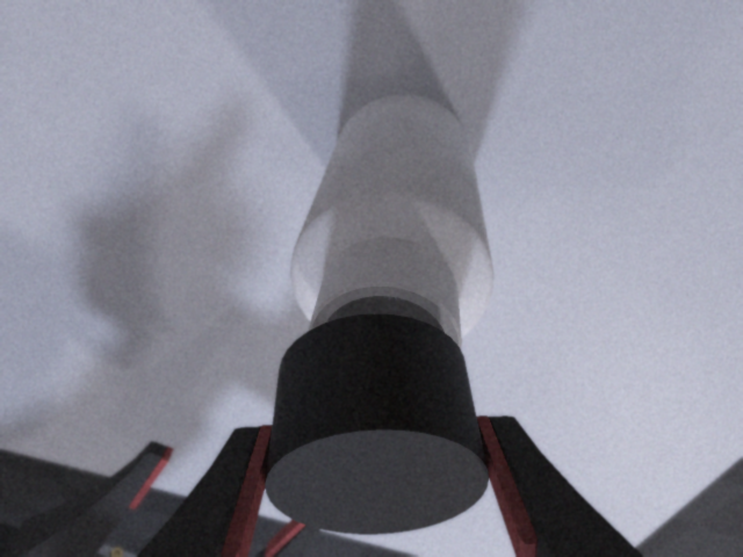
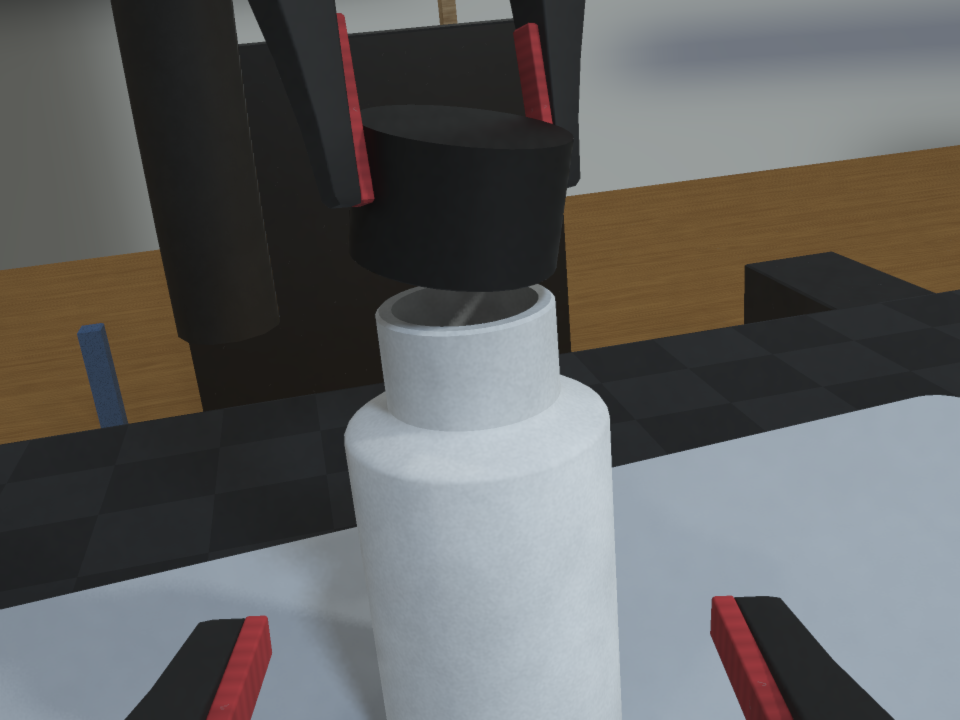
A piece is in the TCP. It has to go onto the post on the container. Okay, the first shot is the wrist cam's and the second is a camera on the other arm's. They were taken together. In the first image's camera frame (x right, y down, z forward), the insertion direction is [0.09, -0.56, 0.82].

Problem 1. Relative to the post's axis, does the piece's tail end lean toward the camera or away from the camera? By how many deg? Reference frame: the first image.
Away, 8°
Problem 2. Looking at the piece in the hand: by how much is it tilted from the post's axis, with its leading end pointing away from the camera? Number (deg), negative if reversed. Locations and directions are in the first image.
-8
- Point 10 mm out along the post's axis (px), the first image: (380,379)
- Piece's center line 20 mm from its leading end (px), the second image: (462,149)
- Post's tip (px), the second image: (464,302)
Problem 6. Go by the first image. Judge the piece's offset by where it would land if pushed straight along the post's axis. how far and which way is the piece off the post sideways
2 mm left
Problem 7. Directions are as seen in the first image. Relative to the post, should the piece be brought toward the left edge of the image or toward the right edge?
It should be brought toward the right edge.
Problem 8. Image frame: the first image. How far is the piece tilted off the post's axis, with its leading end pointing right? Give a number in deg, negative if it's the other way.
-7
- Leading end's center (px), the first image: (372,376)
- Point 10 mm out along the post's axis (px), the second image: (459,251)
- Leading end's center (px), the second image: (452,256)
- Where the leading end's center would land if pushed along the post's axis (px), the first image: (376,346)
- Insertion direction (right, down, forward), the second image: [0.08, 0.93, 0.35]
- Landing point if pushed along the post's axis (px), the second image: (457,304)
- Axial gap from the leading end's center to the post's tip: 9 mm
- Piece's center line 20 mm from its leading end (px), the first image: (376,466)
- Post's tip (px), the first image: (383,347)
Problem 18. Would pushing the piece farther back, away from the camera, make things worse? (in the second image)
No
